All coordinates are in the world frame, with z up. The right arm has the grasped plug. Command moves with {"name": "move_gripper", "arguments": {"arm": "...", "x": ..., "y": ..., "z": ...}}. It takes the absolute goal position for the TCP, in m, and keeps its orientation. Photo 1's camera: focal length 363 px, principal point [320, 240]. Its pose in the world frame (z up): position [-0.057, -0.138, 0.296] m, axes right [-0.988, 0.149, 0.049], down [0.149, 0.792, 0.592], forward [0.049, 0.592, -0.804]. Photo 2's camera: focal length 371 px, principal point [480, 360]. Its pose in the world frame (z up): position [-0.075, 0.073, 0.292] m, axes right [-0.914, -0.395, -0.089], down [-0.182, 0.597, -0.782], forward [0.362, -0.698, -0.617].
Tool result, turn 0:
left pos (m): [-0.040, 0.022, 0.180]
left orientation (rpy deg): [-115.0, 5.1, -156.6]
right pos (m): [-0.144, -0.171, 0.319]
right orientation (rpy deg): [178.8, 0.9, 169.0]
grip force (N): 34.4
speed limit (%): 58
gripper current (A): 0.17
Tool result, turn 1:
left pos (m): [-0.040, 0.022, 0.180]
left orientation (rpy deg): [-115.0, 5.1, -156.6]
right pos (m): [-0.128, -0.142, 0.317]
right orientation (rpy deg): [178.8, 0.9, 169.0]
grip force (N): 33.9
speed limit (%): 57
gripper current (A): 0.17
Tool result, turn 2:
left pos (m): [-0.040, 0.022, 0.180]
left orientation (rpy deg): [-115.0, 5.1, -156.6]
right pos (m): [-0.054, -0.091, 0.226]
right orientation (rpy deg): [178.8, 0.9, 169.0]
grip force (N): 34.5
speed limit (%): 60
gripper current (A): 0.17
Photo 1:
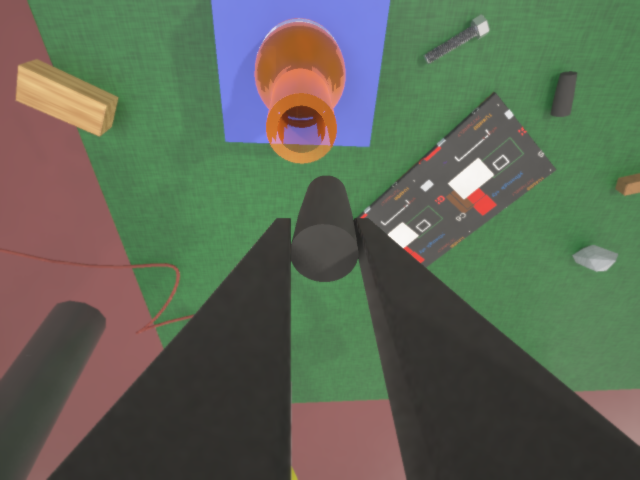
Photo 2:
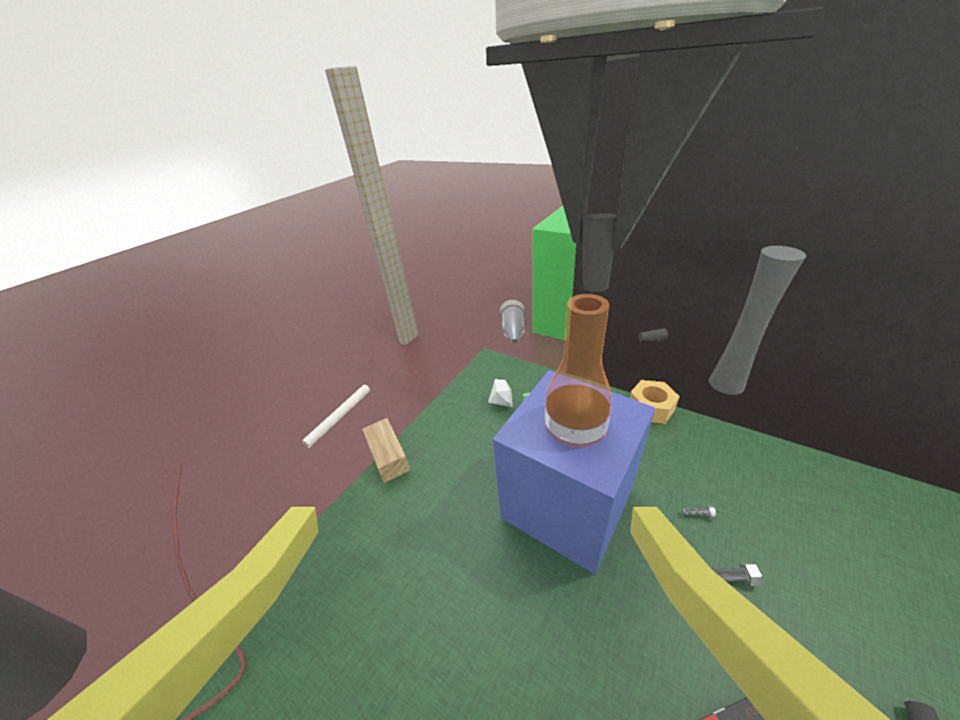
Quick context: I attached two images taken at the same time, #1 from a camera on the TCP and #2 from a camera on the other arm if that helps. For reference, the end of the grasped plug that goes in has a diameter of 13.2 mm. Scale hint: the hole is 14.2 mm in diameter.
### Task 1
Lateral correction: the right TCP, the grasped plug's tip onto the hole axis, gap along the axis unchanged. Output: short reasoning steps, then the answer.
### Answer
Now at [-0.054, -0.091, 0.226]
Move by [0.004, -0.013, 0.000]
x: -0.054 + 0.004 = -0.050
y: -0.091 - 0.013 = -0.104
z: 0.226 + 0.000 = 0.226
Answer: {"name": "move_gripper", "arguments": {"arm": "right", "x": -0.050, "y": -0.104, "z": 0.226}}
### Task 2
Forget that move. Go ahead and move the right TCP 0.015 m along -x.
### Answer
{"name": "move_gripper", "arguments": {"arm": "right", "x": -0.069, "y": -0.091, "z": 0.226}}
